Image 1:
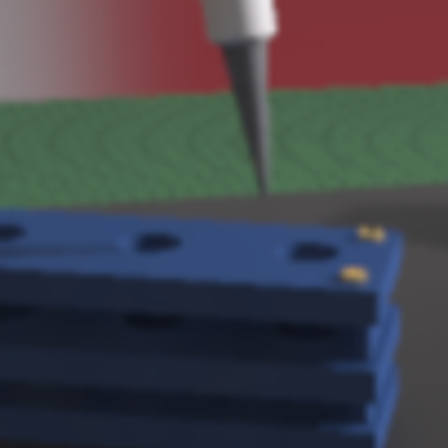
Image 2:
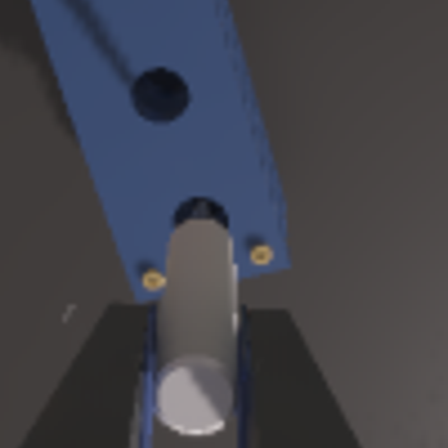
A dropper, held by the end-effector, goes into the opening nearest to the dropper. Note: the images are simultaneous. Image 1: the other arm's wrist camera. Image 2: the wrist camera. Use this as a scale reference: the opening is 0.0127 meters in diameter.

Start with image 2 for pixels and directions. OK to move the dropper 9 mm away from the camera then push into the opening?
No. Swing the dropper's back end 9 deg away from the camera, pivoting on its tip. Then make that move, and guide it straight in.
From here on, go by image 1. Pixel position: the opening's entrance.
(307, 252)
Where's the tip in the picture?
(264, 195)
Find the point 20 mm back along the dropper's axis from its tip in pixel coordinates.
(248, 85)
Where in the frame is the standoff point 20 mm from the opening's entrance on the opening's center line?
(307, 146)
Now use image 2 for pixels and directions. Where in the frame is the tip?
(202, 203)
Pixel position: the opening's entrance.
(200, 222)
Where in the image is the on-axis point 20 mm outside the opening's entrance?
(197, 266)
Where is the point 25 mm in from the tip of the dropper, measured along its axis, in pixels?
(200, 242)
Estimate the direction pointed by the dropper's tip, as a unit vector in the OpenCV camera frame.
[-0.01, -0.24, 0.97]
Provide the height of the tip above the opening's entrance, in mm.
10
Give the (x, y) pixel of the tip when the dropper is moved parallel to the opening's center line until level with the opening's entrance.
(203, 184)
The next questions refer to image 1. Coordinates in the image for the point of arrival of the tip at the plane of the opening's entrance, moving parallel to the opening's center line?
(265, 244)
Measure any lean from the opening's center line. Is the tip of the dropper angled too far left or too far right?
Too far right
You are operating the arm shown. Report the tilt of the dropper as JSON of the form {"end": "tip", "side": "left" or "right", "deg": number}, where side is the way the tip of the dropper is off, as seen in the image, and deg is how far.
{"end": "tip", "side": "right", "deg": 7}
